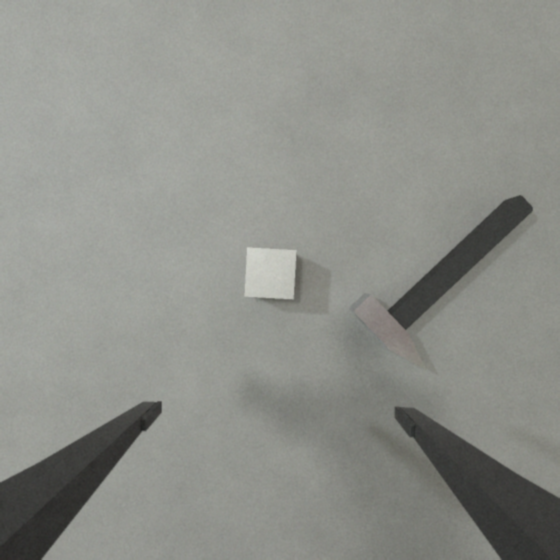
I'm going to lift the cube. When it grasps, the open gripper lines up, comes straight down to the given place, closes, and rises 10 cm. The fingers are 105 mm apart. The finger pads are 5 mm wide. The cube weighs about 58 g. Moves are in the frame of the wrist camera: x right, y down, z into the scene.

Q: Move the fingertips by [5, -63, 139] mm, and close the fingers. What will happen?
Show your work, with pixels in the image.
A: Open fingertips: [225, 274] and [343, 276]
Their height above the table: 17 mm
Way in: clear.
The fingers overlap it by 23 mm from their tips.
Width at the pads: 39 mm
Once gripped, the pads press on it head-on.
Weight: about 58 g
Center of mass: [271, 273], 2 mm horizontally from the middle of where it's gripped
The pads can hold that.
Answer: It's held firmly, and lifts cleanly.

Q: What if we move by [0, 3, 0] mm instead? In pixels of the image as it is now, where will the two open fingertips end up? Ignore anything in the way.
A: [162, 412] and [394, 417]

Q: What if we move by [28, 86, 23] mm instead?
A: [231, 553] and [431, 557]

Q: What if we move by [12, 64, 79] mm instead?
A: [220, 452] and [370, 456]

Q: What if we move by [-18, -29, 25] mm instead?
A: [145, 333] and [342, 338]
